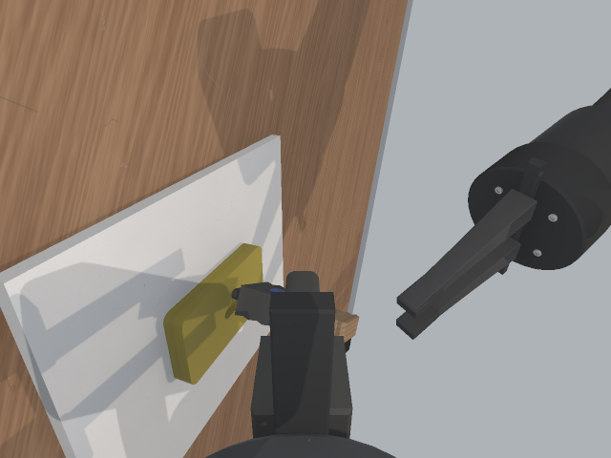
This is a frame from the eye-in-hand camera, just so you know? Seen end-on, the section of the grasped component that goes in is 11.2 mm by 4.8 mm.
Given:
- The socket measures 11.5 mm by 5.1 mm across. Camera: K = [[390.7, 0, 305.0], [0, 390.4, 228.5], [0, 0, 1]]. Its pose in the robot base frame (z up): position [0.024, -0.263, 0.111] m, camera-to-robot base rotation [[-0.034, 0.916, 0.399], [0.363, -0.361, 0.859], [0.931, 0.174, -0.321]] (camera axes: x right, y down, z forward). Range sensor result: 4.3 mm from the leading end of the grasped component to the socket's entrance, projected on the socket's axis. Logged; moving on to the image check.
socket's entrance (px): (231, 309)
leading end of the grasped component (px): (238, 292)
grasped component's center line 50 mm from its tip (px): (342, 326)
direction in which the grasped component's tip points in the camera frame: [-0.90, -0.21, 0.38]
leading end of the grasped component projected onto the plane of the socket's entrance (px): (229, 290)
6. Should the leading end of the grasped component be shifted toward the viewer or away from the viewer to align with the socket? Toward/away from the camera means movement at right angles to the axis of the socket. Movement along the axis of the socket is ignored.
away
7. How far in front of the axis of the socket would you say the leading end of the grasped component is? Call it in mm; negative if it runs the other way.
7.4
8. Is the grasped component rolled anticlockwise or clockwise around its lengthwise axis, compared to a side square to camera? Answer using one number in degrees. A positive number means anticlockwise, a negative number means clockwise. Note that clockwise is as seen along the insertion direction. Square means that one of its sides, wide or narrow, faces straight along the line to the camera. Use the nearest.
14
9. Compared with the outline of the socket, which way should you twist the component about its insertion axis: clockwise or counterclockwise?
Twist it counterclockwise.
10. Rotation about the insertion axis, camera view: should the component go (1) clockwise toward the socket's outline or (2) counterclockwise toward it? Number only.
2
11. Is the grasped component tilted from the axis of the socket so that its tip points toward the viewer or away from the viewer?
away
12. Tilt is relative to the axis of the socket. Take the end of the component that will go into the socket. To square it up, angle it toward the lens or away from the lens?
Toward the lens
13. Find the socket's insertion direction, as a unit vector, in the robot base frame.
[0.00, 0.00, -1.00]
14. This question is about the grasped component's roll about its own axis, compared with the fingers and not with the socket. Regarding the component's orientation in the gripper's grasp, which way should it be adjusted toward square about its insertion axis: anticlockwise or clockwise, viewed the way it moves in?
Anticlockwise
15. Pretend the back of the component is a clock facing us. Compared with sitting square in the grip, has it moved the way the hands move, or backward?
It has moved the way the hands move, 29°.
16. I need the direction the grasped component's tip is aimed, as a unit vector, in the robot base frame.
[-0.01, 0.08, -1.00]
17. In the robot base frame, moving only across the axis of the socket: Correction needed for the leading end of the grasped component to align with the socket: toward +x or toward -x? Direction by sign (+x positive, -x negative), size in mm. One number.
10.9
